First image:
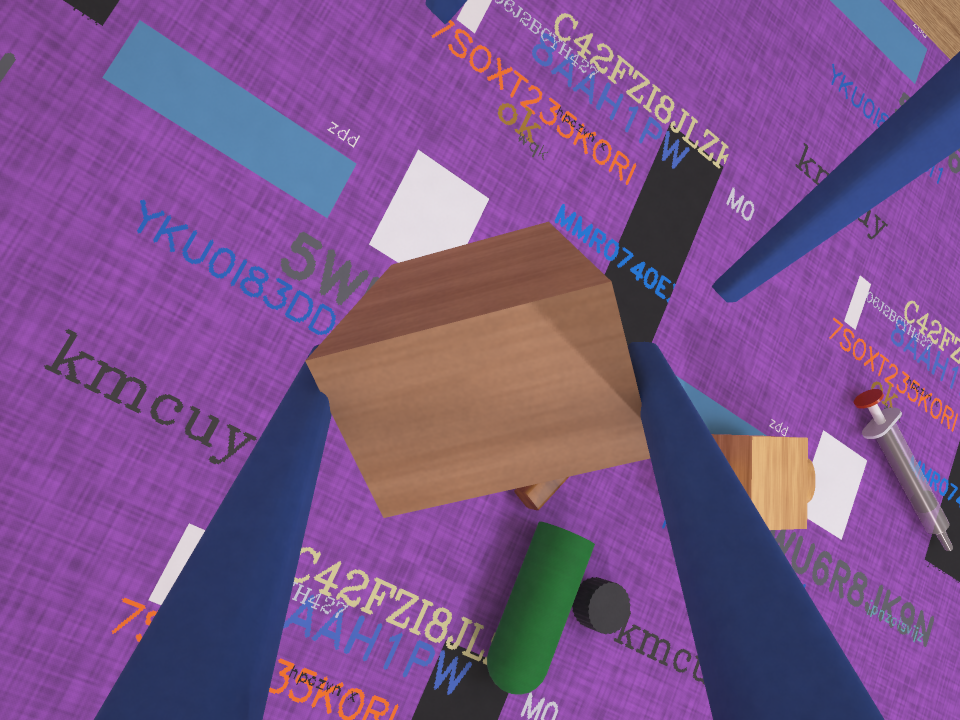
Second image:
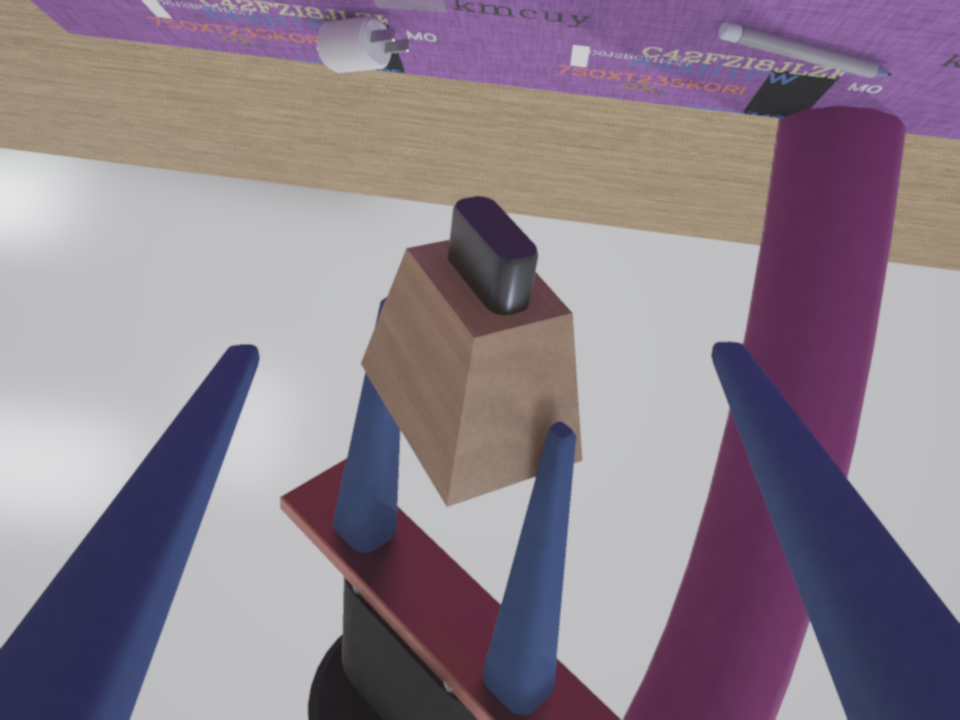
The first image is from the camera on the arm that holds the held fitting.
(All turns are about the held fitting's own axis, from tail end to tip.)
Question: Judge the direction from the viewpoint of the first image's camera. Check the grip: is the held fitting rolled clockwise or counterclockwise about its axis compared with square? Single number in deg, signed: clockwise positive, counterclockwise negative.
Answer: -16

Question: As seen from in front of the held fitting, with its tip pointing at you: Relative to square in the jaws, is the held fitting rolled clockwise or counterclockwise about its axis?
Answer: Clockwise

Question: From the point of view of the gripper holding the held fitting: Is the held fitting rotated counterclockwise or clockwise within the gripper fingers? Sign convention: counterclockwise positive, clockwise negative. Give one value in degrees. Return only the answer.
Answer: 16

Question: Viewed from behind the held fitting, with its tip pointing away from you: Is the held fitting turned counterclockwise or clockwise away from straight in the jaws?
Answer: Counterclockwise
